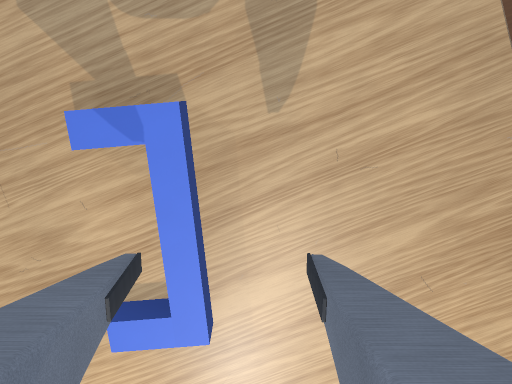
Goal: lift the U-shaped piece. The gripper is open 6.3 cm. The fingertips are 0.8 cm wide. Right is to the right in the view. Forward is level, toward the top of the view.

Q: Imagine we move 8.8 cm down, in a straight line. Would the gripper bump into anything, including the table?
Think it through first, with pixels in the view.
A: Path of the gripper's tip: (224, 262) to (234, 201)
Height above the table: 9.1 cm to 0.3 cm
After 6.7 cm, a finger hits the U-shaped piece at (174, 204).
Answer: Yes
